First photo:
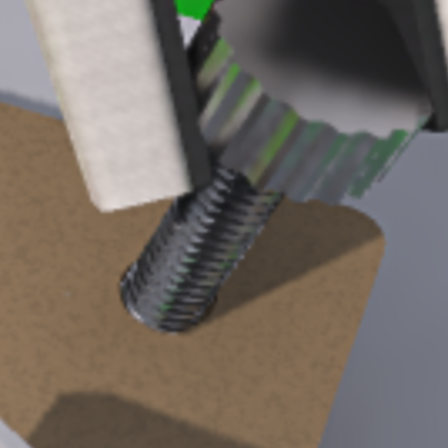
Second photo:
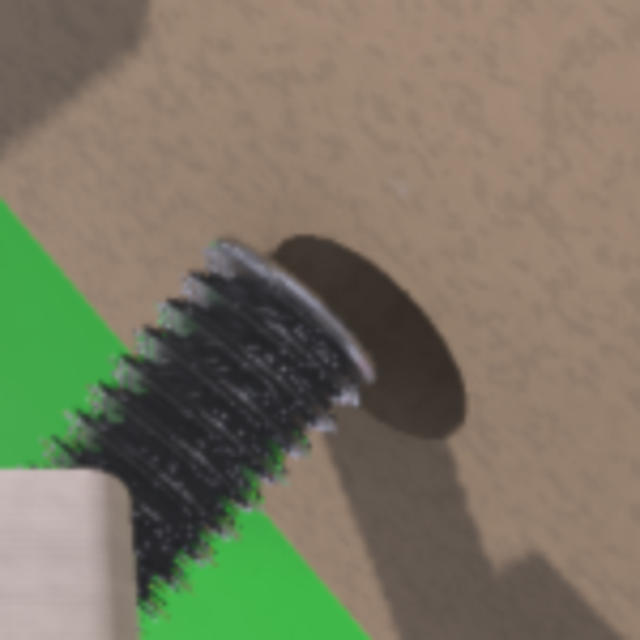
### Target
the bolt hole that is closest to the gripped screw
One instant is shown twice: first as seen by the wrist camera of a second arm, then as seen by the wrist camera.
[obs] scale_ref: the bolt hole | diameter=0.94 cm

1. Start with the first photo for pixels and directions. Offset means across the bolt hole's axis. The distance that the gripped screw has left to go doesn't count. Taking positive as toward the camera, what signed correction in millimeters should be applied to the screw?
-2.5 mm
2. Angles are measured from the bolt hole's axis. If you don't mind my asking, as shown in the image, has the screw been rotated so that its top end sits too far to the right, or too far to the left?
Its top end sits 16° too far to the right.
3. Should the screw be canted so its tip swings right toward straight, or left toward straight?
Right
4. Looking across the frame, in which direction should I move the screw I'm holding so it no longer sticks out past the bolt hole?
To the right.
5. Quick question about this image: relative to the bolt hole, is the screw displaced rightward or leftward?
It's displaced leftward.
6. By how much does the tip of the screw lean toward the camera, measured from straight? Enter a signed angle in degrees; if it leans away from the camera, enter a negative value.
6°
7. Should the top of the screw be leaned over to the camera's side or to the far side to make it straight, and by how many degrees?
To the camera's side, 6 degrees.
